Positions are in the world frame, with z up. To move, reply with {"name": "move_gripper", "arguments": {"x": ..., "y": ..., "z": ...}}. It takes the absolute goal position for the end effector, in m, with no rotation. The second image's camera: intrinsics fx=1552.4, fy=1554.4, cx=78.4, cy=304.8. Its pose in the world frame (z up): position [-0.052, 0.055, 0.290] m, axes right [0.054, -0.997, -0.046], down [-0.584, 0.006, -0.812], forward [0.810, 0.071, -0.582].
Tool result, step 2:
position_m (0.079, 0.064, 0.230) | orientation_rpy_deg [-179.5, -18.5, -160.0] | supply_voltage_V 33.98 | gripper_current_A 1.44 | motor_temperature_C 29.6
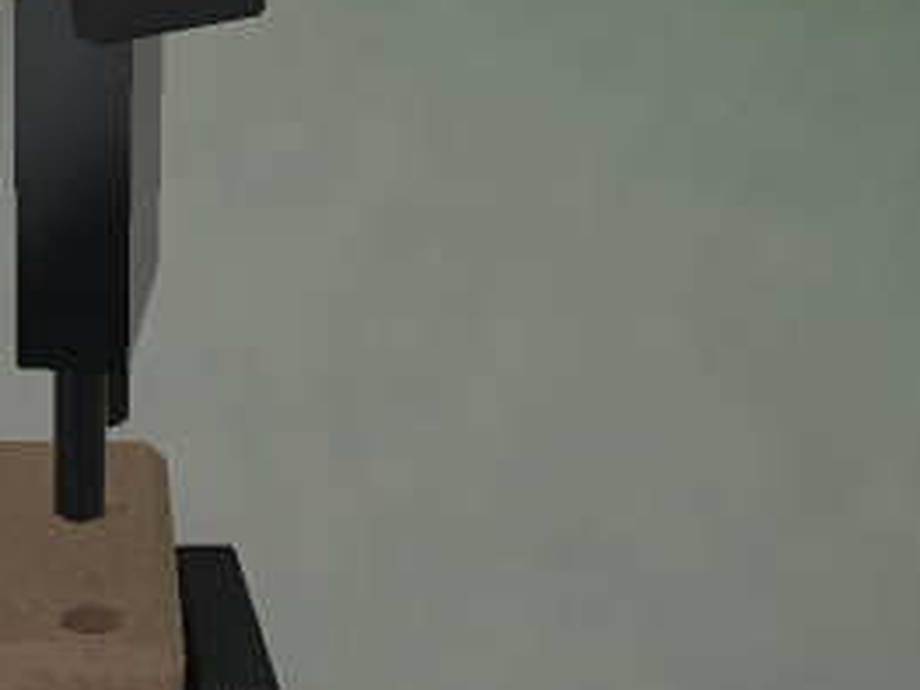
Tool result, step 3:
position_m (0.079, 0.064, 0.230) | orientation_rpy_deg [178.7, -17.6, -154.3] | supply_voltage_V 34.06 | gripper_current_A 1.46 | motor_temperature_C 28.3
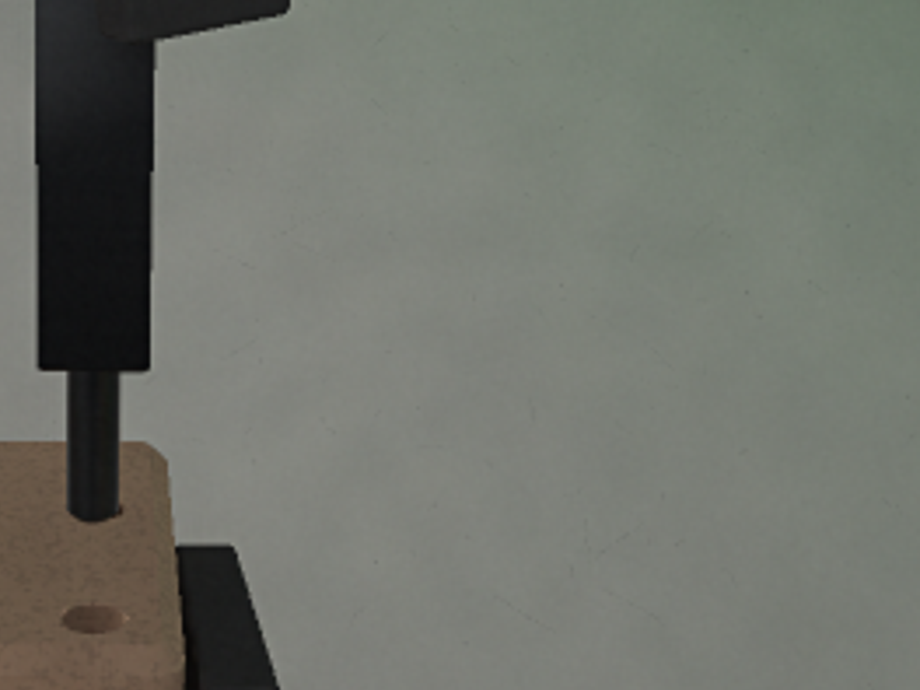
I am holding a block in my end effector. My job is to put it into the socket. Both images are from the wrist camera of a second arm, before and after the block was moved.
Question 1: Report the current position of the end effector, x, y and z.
(0.079, 0.064, 0.230)

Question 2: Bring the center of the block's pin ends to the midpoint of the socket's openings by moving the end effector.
{"name": "move_gripper", "arguments": {"x": 0.075, "y": 0.064, "z": 0.221}}

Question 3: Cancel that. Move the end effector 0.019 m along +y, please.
{"name": "move_gripper", "arguments": {"x": 0.079, "y": 0.083, "z": 0.230}}
